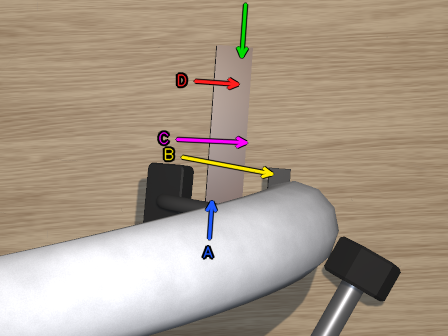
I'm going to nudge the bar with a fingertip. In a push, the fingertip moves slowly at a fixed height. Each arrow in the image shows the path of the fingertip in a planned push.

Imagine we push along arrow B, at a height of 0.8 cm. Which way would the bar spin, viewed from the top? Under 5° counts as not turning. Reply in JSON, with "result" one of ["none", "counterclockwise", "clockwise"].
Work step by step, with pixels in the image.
The push goes from (182, 157) to (271, 173).
In the image, it goes mostly right.
The center of mass is at (228, 134).
The push's line passes below the center of mass.
Pushing right, below the center of mass, turns it counterclockwise.
Answer: {"result": "counterclockwise"}
